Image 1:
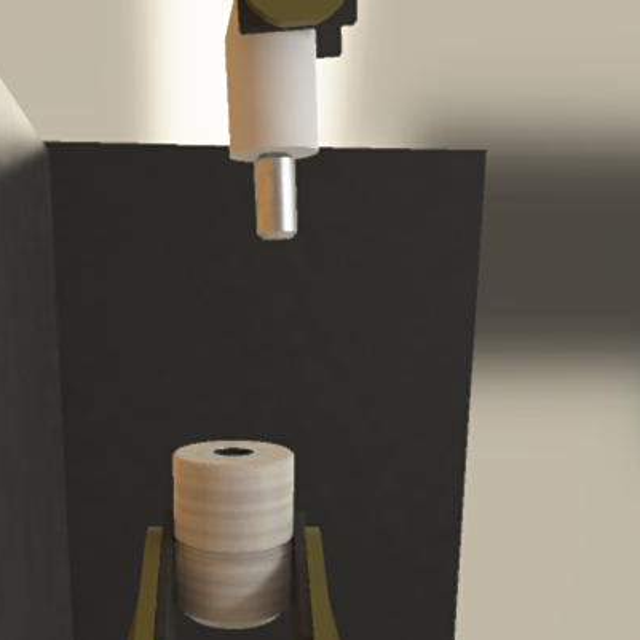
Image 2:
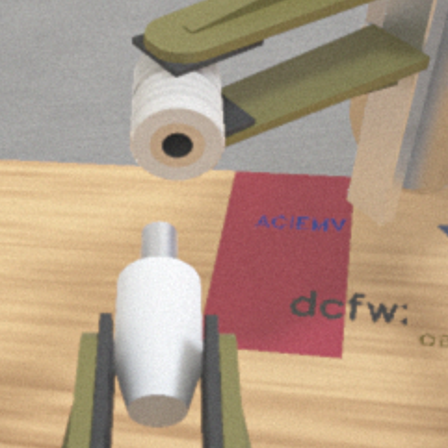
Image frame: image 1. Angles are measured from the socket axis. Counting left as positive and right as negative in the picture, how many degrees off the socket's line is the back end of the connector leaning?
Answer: 3°
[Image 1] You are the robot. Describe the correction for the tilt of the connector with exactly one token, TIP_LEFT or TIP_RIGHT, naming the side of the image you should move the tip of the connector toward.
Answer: TIP_LEFT
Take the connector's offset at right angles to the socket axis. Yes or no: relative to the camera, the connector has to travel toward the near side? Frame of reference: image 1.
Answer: Yes
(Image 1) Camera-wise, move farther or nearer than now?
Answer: Nearer
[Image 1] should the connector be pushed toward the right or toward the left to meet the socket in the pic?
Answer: toward the left
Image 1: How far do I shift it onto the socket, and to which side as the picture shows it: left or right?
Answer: 6 mm to the left
